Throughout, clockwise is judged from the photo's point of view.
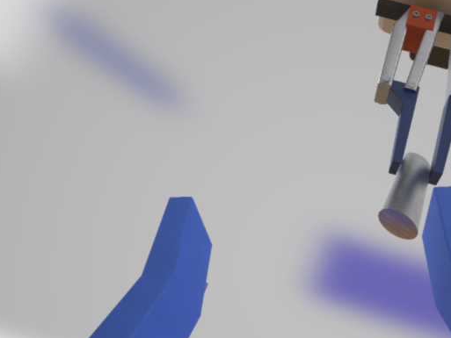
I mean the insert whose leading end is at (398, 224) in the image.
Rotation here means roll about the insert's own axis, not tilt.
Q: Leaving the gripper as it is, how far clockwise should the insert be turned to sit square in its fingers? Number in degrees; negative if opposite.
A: -18
